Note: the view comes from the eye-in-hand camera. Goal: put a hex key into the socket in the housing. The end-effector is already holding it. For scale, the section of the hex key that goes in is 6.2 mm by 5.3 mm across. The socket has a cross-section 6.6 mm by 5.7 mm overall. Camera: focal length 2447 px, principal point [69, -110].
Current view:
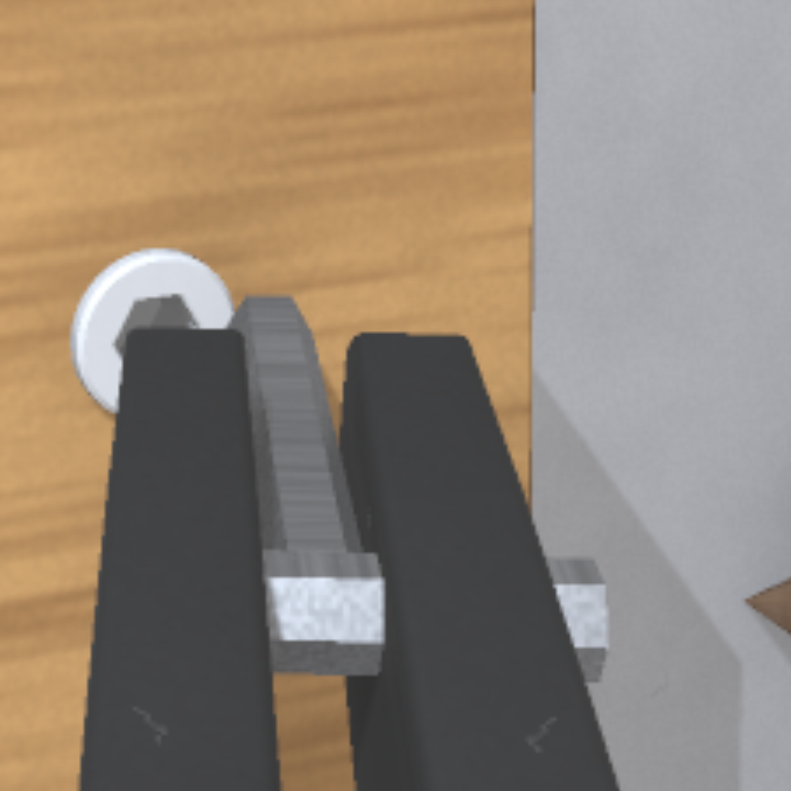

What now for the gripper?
Swing the hex key's rear end 22° right and 2° up in the image, pivoting on its tip. Shift the hex key 7.1 mm left. Then push it straight in.
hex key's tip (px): [267, 330]
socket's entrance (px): [159, 339]
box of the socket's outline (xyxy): [118, 296, 201, 381]
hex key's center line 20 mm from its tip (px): [288, 448]
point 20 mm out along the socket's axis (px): [288, 437]
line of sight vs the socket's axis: 29°
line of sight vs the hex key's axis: 21°
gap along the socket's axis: 2.1 mm
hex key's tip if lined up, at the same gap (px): [171, 348]
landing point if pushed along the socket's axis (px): [254, 322]
